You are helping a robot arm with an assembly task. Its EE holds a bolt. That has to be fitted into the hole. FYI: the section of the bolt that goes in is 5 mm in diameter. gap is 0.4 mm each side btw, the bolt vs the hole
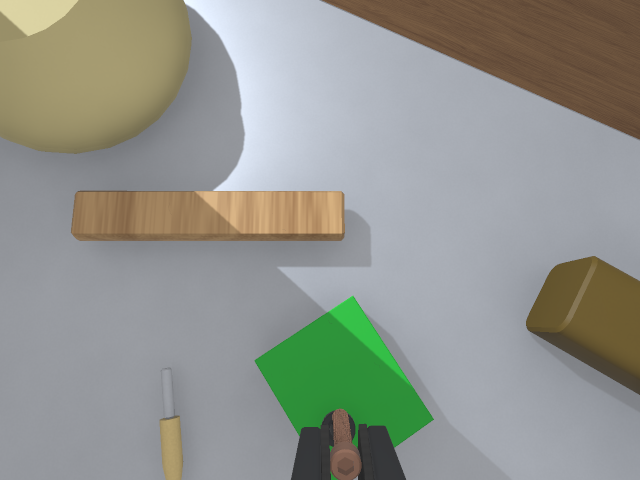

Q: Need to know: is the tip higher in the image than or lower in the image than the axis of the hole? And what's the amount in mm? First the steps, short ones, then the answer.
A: Tip at (340, 416), hole at (338, 429)
Gap along the axis ≈ 8.5 mm
Pushed straight in, it lands at (339, 410)
Its miss has a component of 19.1 px toward the top of the picture
Scale that way ≈ 3.22 px/mm
Offset = 19.1 / 3.22 = 5.9 mm
Answer: 5.9 mm higher
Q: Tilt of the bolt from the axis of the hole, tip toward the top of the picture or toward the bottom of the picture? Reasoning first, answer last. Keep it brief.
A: Tip at (340, 416)
30 mm back along its center line: (345, 464)
If it were straight, that would be at (346, 442)
The difference has a component of 21.8 px toward the bottom of the picture
At about 4.41 px/mm, that's 21.8 / 4.41 = 4.9 mm
Its tail end leans asin(4.9 / 30) = 9° that way, so its tip points toward the top of the picture
Answer: up
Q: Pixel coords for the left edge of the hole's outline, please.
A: (329, 429)
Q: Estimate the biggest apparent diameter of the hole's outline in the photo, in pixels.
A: 19
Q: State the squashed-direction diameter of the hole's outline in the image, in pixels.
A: 18
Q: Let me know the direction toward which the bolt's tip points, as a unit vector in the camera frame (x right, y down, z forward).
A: [0.00, 0.03, 1.00]
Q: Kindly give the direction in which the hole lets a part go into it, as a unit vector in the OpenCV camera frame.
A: [-0.01, 0.19, 0.98]
